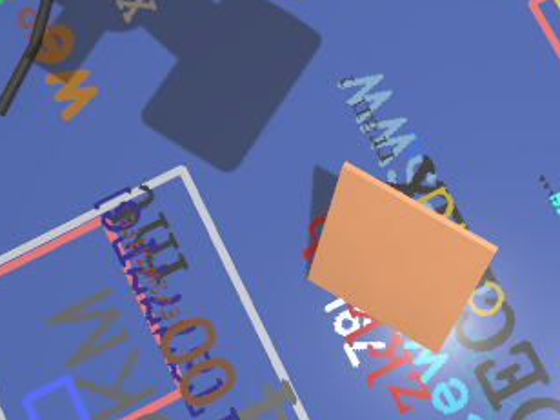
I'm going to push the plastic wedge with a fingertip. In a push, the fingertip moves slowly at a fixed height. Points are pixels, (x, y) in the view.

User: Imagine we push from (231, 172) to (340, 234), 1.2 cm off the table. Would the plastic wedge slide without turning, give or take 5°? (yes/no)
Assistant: yes
